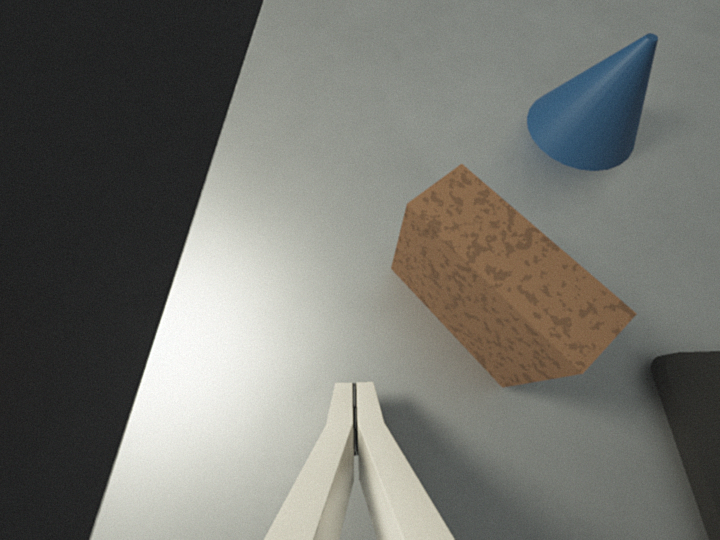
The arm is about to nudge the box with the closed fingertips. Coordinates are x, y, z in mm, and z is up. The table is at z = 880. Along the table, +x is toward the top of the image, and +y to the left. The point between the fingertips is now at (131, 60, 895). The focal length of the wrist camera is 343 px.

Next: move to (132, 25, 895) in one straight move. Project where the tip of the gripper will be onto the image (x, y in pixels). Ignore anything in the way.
(436, 404)

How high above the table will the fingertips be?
15 mm

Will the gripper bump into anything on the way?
No.
